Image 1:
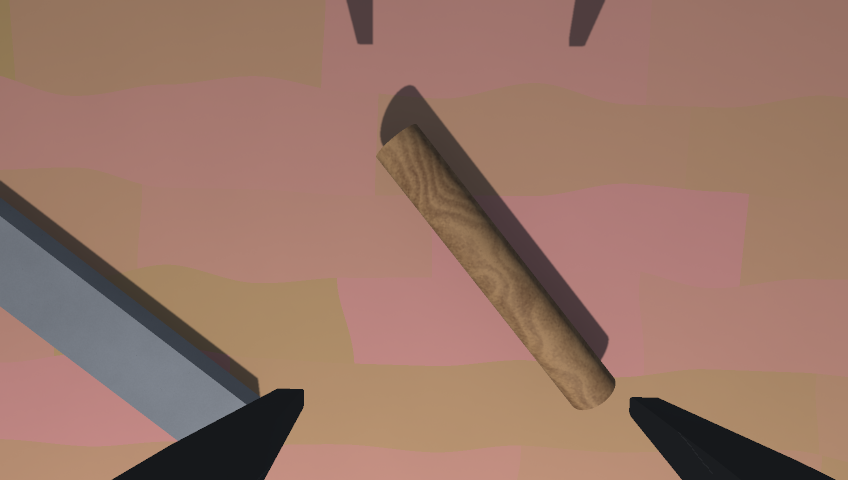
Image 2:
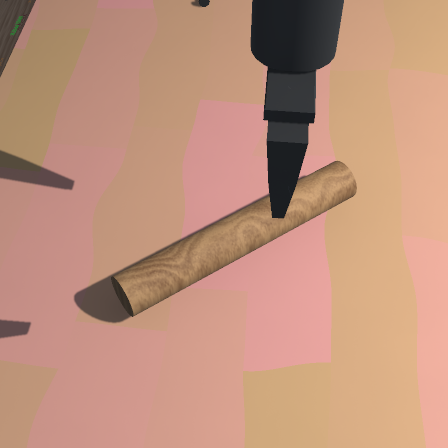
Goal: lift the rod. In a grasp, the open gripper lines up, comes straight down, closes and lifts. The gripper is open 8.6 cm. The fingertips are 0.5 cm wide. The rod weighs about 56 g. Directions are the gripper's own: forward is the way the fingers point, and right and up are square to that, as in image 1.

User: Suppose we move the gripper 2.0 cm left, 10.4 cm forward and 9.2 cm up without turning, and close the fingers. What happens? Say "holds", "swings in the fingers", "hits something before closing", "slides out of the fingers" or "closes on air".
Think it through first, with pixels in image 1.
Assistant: Open fingertips: [326, 124] and [497, 126]
Their height above the table: 1.8 cm
Way in: clear.
The fingers overlap it by 0.6 cm from their tips.
They meet a corner or a slope.
That's too steep for friction to hold.
Answer: slides out of the fingers

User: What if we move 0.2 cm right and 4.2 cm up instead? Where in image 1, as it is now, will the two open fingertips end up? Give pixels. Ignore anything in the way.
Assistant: [309, 240] and [644, 246]

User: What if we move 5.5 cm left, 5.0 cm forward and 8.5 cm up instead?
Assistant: [199, 112] and [428, 115]

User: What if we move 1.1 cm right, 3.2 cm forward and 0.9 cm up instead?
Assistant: [364, 330] and [617, 335]

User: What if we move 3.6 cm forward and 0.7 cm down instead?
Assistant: [335, 370] and [578, 375]
